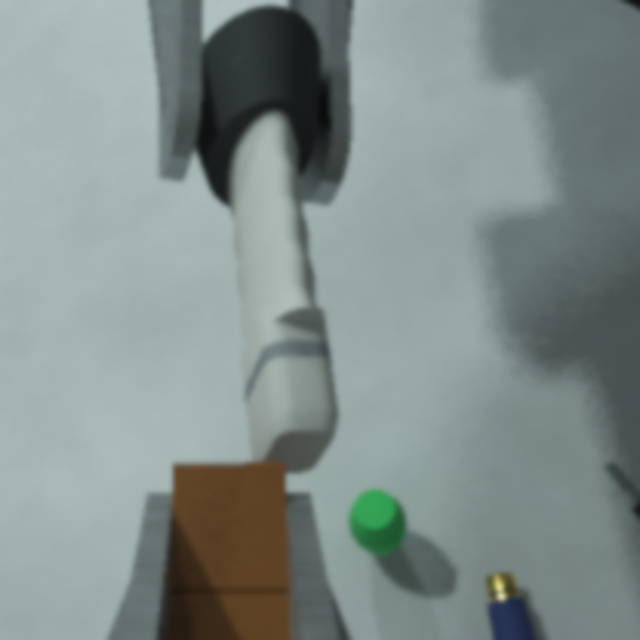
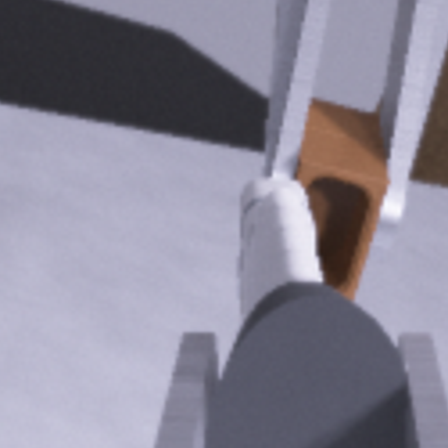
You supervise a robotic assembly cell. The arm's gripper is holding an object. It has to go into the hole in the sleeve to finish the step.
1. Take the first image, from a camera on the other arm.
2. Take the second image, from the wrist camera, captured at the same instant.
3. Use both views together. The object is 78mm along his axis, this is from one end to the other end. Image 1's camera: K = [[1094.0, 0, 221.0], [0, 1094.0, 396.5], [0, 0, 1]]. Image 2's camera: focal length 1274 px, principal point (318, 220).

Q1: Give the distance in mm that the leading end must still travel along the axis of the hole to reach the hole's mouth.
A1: 6.9 mm
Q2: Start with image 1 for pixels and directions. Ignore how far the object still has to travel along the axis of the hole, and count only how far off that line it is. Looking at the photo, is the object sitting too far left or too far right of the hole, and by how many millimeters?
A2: Too far right, 11.2 mm
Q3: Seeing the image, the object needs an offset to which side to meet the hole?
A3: The left
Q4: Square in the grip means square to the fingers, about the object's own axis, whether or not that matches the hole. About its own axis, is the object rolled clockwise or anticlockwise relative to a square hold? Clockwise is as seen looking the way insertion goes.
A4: Clockwise
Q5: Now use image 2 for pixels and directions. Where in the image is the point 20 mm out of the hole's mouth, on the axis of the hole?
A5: (327, 281)
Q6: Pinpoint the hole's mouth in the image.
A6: (326, 237)
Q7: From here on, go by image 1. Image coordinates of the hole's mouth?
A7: (228, 495)
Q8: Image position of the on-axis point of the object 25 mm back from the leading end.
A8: (279, 322)
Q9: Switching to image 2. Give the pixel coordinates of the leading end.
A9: (269, 229)
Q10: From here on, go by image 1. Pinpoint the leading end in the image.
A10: (295, 453)
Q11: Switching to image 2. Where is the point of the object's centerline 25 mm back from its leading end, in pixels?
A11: (279, 284)
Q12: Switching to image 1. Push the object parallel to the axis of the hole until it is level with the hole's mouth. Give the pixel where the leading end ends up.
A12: (297, 491)
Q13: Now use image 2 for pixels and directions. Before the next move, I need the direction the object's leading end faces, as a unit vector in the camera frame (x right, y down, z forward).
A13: [-0.10, -0.35, 0.93]
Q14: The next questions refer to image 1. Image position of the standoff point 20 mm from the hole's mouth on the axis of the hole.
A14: (228, 388)
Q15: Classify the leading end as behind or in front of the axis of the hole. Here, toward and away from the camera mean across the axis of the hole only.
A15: In front
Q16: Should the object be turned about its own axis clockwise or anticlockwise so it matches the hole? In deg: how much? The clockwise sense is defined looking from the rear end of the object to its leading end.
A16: 11° clockwise
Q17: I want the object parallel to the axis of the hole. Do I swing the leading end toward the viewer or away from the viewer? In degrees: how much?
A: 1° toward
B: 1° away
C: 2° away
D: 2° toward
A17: D
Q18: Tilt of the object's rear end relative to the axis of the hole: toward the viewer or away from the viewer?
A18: Toward
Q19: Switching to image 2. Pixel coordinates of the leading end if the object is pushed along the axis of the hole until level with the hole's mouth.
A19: (270, 215)
